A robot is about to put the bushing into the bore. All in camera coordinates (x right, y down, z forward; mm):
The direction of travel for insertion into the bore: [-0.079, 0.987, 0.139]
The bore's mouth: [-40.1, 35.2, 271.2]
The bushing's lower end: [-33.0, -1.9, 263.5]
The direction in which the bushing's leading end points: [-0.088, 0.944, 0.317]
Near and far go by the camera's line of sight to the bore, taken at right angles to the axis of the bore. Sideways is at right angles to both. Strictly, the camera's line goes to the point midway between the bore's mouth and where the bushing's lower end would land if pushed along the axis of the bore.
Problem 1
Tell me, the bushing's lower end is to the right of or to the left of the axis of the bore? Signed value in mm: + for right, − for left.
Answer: 4
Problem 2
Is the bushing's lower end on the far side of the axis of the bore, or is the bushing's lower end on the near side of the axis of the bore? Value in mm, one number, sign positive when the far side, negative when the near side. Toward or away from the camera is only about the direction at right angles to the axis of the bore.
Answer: -3
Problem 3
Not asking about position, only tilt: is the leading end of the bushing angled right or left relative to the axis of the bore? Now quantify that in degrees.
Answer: Right, 1°
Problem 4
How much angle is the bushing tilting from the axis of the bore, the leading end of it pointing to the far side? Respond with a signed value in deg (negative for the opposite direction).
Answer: 10
